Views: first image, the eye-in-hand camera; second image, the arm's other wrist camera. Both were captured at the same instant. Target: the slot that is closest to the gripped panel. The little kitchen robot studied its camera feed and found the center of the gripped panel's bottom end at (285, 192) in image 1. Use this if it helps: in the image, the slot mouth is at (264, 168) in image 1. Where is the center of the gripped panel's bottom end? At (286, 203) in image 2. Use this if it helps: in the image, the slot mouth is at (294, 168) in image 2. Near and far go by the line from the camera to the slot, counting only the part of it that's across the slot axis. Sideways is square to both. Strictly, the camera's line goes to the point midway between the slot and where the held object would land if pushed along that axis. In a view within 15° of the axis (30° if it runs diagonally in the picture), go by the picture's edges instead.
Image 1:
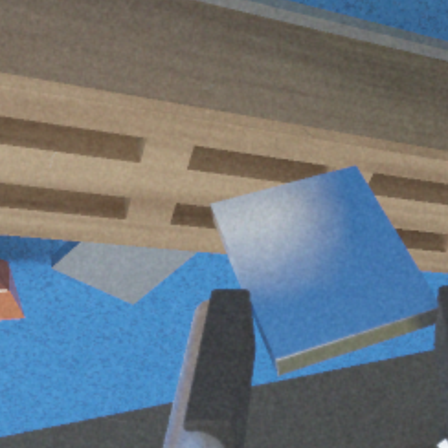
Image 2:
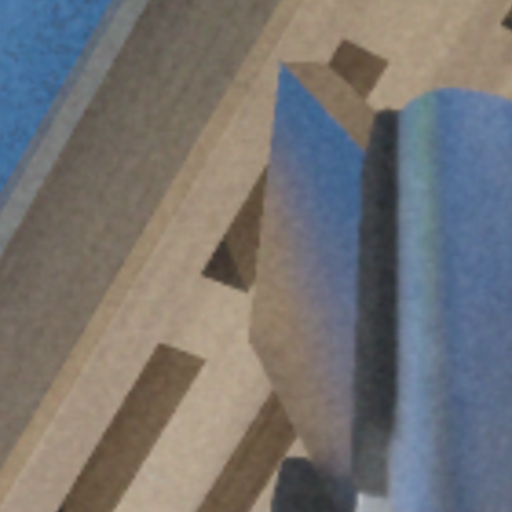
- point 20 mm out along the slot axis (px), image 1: (284, 235)

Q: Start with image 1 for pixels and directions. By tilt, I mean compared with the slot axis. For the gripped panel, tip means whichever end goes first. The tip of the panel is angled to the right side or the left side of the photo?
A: It is angled to the left side.
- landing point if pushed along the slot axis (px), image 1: (272, 150)

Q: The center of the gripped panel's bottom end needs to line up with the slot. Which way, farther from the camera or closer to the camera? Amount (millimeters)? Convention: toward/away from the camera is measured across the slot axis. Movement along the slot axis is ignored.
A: farther, 3.9 mm
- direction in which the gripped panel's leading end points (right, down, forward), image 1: [-0.38, -0.74, 0.55]
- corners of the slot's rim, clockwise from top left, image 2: (343, 37), (390, 61), (247, 293), (199, 274)

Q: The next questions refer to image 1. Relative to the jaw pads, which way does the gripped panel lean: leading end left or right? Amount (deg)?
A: left, 21°
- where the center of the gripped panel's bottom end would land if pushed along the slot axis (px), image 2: (259, 150)

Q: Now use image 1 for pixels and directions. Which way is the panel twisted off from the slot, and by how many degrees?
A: Counterclockwise, 23°

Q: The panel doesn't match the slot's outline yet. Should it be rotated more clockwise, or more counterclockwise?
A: It should be rotated more clockwise.
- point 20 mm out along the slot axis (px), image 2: (341, 255)
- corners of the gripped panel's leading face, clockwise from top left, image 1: (209, 203), (355, 164), (355, 182), (213, 221)
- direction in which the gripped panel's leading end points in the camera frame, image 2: [-0.31, -0.24, 0.92]
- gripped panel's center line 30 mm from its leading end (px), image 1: (341, 303)
